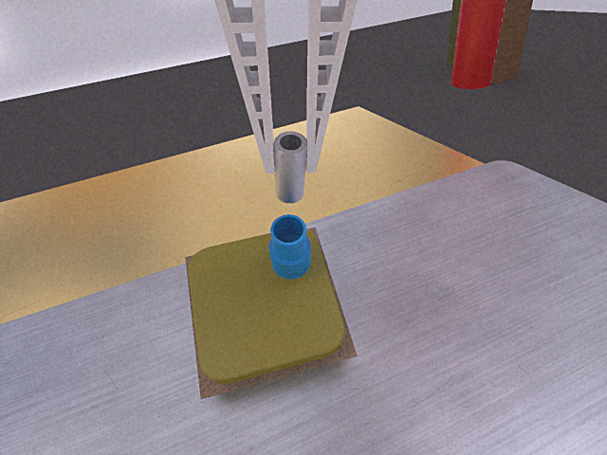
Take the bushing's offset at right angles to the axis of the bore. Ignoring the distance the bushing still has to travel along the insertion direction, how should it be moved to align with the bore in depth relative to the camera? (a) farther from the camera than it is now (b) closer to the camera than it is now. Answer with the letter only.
b

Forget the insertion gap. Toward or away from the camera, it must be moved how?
Toward the camera

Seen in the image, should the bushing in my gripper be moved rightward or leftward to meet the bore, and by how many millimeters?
Leftward, 2 mm

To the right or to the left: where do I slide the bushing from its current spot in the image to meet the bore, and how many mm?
To the left, 2 mm

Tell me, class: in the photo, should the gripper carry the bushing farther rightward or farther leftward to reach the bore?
It should carry it farther leftward.

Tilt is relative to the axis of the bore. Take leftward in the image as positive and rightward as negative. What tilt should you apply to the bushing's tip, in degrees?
-3°

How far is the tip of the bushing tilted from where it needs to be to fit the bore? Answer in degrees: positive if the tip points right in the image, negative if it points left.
-3°

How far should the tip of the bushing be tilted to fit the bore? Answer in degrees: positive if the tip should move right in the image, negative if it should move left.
+3°
